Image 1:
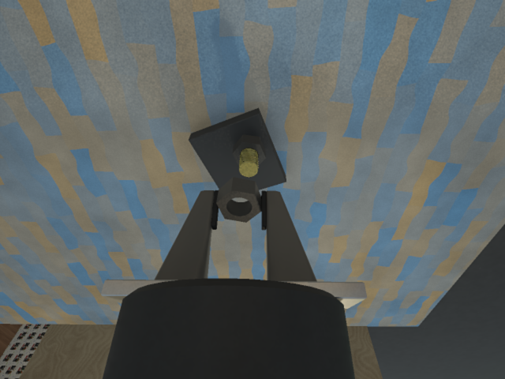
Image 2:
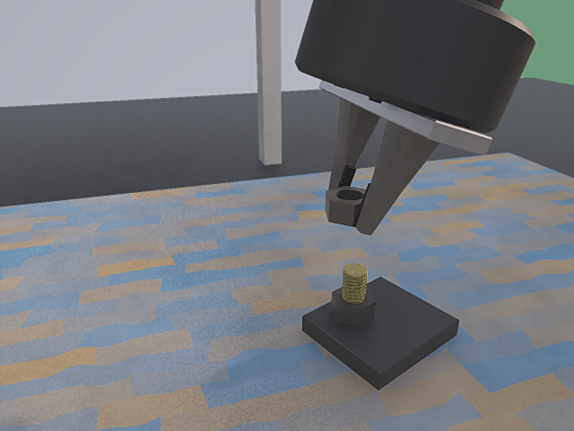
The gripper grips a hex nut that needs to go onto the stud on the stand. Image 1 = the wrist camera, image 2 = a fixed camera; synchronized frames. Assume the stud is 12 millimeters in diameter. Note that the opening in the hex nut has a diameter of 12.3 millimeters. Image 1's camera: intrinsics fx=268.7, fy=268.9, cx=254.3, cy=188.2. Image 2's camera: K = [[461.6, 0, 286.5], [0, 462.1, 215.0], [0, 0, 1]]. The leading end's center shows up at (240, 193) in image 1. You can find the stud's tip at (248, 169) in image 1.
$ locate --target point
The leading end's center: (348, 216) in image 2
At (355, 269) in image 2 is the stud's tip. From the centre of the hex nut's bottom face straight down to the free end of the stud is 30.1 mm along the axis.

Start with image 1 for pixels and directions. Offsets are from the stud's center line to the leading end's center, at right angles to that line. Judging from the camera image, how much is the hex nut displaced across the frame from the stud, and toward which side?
3.6 mm toward the left

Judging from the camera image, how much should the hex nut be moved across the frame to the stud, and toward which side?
3.6 mm toward the right

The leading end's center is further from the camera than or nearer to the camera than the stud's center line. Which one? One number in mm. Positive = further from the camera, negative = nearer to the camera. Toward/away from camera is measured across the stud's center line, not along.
-6.6

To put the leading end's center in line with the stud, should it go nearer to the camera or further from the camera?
further
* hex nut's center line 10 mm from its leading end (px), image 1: (239, 206)
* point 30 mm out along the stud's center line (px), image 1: (246, 203)
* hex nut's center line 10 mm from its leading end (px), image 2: (349, 195)
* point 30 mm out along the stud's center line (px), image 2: (359, 211)
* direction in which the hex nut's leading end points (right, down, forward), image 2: [0.00, 0.91, 0.42]
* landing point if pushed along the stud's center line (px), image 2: (344, 274)
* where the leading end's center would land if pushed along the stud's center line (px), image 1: (243, 160)

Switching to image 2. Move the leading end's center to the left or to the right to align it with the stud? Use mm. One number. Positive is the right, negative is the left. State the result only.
4.8

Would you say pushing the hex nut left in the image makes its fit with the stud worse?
Yes
